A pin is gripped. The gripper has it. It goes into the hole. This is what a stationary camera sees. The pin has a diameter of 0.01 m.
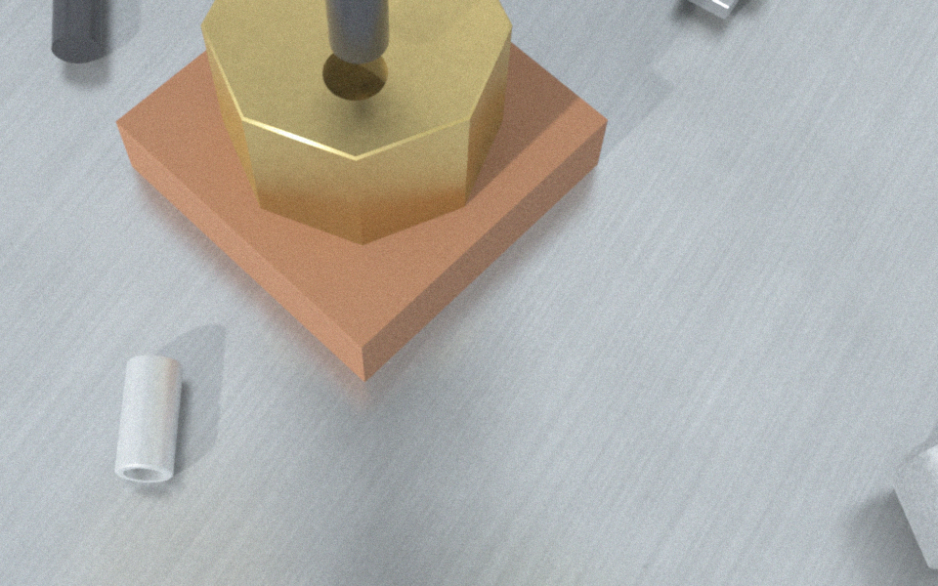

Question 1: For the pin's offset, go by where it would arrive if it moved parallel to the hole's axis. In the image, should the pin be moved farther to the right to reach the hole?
No
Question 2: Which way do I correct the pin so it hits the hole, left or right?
left
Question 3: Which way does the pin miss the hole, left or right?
right
